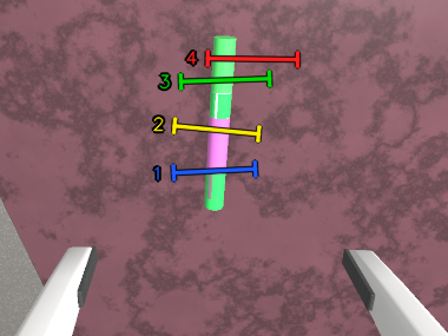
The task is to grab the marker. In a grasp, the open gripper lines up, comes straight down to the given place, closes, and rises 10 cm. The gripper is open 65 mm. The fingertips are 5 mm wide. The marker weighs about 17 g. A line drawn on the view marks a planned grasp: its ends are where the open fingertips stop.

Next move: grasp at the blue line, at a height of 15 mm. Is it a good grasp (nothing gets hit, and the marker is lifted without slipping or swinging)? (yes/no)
no
